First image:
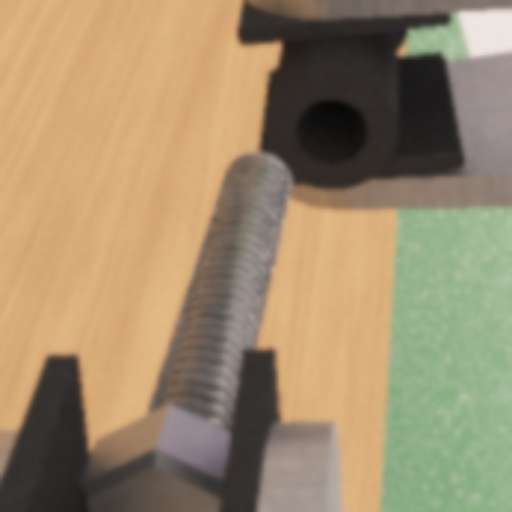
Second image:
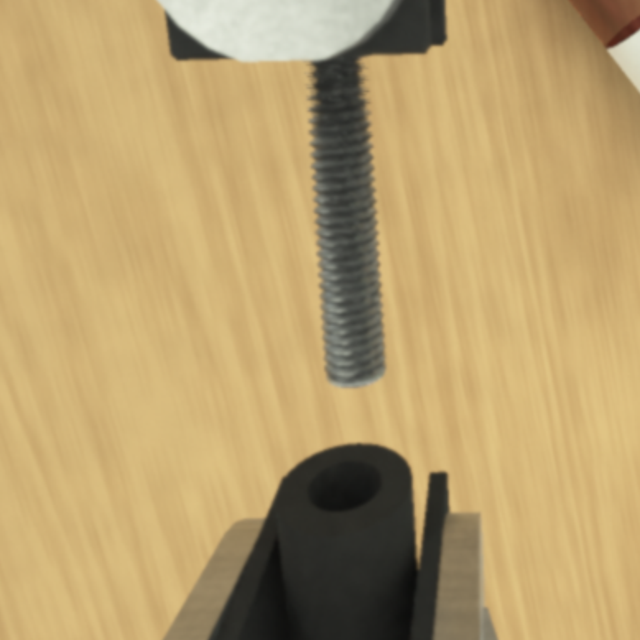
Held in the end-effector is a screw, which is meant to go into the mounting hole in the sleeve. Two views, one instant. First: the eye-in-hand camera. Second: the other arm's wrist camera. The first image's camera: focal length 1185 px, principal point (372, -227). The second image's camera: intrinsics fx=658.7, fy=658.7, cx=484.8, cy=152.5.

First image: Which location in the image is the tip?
(258, 180)
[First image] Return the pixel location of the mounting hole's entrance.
(331, 131)
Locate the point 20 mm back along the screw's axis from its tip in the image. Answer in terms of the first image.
(212, 347)
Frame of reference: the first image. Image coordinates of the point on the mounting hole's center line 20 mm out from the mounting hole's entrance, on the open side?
(318, 273)
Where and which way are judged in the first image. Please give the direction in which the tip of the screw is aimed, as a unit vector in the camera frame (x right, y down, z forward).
[0.07, -0.25, 0.97]
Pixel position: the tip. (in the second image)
(356, 374)
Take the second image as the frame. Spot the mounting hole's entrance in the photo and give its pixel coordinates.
(345, 485)
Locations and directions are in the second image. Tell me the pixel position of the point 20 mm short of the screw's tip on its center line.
(343, 172)
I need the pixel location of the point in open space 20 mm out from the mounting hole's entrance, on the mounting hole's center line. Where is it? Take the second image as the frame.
(328, 277)
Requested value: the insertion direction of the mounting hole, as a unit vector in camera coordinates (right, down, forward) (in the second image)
[0.03, 0.98, 0.20]
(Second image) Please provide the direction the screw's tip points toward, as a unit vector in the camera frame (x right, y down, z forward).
[0.03, 0.99, 0.15]
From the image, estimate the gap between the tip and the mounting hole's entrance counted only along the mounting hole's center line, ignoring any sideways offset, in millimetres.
8
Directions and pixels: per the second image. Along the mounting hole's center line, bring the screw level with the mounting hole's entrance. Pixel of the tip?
(361, 444)
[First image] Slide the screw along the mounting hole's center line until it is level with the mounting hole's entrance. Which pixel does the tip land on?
(268, 132)
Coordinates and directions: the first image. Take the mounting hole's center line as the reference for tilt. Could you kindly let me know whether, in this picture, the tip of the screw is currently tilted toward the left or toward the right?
The tip is tilted toward the right.
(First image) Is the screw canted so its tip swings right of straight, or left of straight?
Right
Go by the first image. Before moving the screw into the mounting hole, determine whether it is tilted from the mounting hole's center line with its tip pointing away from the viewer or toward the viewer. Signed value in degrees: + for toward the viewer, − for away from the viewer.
1
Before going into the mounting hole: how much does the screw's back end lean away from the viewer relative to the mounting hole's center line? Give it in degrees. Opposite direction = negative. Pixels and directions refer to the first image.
1
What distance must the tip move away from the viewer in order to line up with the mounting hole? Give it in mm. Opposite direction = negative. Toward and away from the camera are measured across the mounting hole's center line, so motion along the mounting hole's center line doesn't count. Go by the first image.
-1
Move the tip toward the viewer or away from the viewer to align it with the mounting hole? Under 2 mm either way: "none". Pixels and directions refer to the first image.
none
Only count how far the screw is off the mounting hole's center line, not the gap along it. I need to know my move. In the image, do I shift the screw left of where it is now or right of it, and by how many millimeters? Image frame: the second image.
Left of it, 2 mm
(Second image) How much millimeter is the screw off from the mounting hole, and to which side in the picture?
2 mm to the right
